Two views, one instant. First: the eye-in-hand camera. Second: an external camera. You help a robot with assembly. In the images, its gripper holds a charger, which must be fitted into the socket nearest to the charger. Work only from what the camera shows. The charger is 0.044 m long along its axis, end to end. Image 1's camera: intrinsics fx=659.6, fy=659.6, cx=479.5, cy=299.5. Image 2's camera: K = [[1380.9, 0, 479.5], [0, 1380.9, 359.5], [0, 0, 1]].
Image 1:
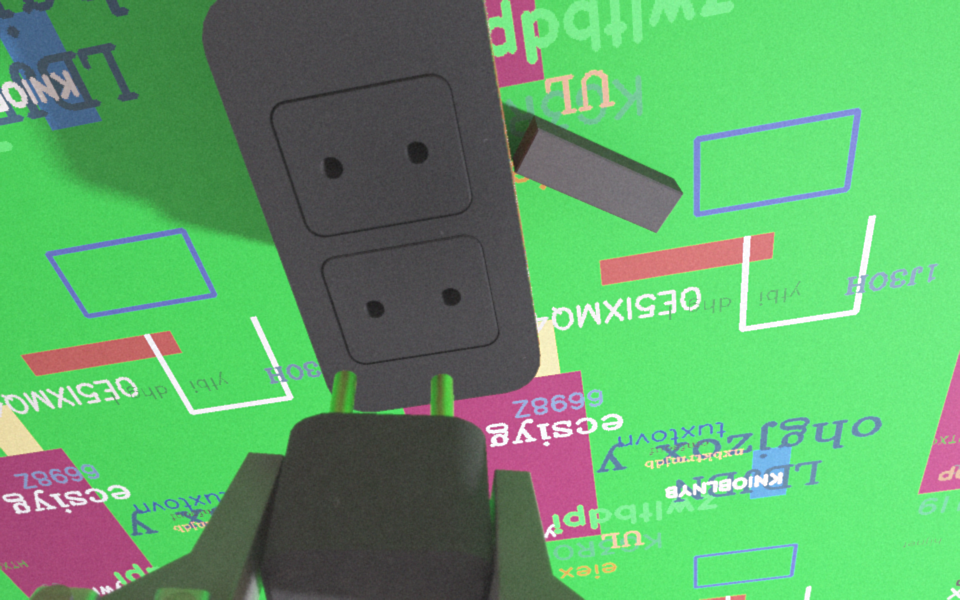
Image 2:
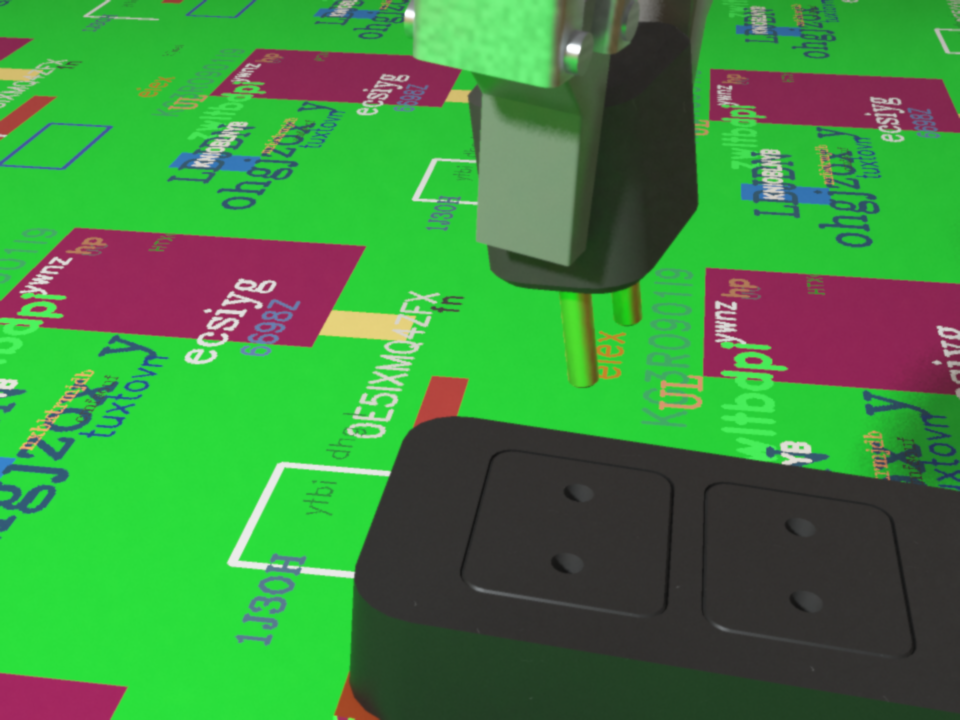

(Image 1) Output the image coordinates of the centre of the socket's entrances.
x=412, y=303

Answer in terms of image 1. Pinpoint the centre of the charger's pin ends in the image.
x=394, y=377

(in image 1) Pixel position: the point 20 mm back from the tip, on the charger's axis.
x=388, y=462

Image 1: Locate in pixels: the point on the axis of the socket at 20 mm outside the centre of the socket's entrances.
x=404, y=349

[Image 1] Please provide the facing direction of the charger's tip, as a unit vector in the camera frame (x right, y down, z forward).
[-0.05, -0.65, 0.76]

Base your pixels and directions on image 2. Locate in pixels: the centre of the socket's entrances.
x=573, y=526

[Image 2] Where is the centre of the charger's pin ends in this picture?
x=607, y=350

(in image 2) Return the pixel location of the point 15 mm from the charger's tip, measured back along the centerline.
x=598, y=258

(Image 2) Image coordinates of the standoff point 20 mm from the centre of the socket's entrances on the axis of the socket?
x=588, y=420

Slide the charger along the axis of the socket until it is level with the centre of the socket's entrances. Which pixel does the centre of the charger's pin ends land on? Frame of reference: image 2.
x=581, y=526

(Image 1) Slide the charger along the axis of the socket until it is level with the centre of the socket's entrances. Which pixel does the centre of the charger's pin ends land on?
x=408, y=299

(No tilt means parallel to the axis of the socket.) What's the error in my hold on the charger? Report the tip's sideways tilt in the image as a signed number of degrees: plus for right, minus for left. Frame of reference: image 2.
12°

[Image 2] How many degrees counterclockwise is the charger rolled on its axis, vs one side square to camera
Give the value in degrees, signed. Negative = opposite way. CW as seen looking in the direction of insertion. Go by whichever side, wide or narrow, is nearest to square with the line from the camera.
-22

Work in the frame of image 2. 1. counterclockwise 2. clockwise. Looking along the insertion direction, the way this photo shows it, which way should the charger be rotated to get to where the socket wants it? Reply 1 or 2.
1

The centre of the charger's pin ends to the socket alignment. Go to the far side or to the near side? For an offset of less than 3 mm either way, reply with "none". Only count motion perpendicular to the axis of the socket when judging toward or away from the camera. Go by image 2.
none

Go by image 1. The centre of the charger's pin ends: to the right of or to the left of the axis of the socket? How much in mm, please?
Left, 1.0 mm

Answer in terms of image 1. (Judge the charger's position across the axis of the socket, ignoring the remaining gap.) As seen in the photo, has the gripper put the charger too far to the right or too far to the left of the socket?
It has put it too far to the left.

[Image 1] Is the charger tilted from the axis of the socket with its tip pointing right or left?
Left

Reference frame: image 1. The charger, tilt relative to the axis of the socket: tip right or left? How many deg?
Left, 5 degrees
